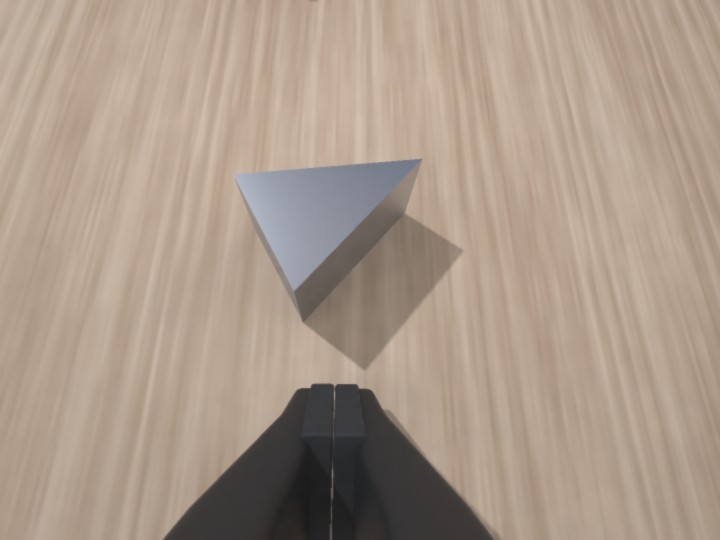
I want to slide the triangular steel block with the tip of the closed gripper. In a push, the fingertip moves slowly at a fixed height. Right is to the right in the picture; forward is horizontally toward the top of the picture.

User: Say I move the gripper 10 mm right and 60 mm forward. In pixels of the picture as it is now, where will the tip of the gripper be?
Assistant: [366, 238]

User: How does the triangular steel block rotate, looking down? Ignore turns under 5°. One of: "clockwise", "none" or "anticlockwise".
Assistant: anticlockwise
